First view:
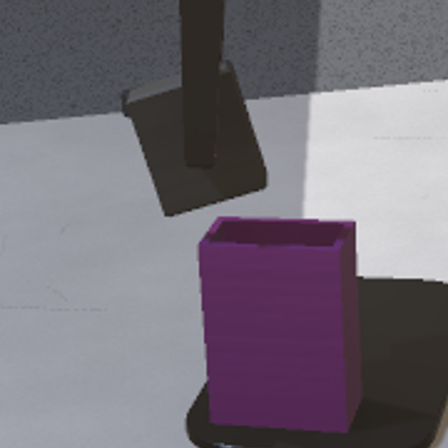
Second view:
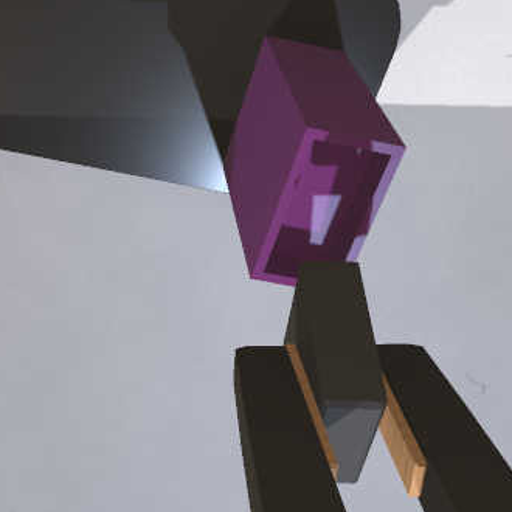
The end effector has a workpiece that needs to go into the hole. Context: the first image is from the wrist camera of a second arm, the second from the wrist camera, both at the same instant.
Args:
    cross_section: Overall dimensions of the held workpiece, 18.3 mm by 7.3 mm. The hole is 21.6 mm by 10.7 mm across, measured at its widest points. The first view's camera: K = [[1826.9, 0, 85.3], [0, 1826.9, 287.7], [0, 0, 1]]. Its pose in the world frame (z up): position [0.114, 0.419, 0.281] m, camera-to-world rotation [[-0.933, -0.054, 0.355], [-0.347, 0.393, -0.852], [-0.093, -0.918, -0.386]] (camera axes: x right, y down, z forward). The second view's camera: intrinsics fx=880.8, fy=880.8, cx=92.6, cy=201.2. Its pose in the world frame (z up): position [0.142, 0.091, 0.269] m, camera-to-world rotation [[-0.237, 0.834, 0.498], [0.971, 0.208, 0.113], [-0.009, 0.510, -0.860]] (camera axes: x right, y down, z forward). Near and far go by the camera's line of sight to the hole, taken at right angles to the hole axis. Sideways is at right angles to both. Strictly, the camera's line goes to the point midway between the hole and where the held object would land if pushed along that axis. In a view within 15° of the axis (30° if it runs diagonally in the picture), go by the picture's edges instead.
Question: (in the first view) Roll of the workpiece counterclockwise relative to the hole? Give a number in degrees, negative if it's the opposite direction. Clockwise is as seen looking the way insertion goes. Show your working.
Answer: Across its leading end, its midline runs from (170, 211) to (265, 184)
Matched to the hole, that would run from (172, 208) to (263, 187)
So it's rolled about 13° counterclockwise
=> 13
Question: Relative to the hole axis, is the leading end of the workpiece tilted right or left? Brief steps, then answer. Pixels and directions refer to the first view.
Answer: Leading end at (217, 198)
20 mm back along its center line: (181, 89)
If it were straight, that would be at (209, 86)
The difference has a component of 28.7 px left
At about 5.96 px/mm, that's 28.7 / 5.96 = 4.8 mm
Its back end leans asin(4.8 / 20) = 14° that way, so its leading end points right
=> Right
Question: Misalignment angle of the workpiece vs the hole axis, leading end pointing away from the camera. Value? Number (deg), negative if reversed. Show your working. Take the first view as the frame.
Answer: If it were straight, the workpiece would be seen about 70° from end-on
It's seen about 74° from end-on
Its back end leans 74 - 70 = 4° away from the camera, so its leading end points toward the camera
=> -4
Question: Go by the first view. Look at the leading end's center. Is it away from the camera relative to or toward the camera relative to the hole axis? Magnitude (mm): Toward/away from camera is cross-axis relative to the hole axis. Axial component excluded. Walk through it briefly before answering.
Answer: The first view: leading end at (217, 198), hole at (276, 232)
The second view: leading end at (318, 302), hole at (324, 216)
Let g be the gap along the axis, d the offset away from the first view's camera, and s the offset to the right in the first view
s ≈ -9.7 mm
In the first view it looks 6.6 mm out along the axis: 0.93 g + 0.37 d + 0.01 s = 6.6
In the second view it looks -5.2 mm across the axis (right is positive): -0.92 d + 0.39 s = -5.2
Solving: g = 6.6 mm, d = 1.5 mm
=> 1.5 mm away
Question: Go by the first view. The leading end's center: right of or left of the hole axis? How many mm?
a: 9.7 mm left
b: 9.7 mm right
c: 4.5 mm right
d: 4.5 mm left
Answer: a
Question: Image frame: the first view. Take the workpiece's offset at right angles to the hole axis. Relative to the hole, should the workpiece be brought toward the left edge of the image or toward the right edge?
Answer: It should be brought toward the right edge.
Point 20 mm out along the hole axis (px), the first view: (270, 122)
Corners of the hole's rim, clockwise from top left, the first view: (223, 219), (345, 223), (332, 246), (207, 242)
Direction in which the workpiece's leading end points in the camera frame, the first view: [0.33, 0.90, 0.30]
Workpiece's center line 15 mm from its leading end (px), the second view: (333, 397)
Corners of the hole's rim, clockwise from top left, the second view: (314, 139), (391, 155), (334, 285), (263, 272)
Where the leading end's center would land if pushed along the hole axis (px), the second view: (308, 274)
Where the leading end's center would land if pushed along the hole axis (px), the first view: (220, 233)
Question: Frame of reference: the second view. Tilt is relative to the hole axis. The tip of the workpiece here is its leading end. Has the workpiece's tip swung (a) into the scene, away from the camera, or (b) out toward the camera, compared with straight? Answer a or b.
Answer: b
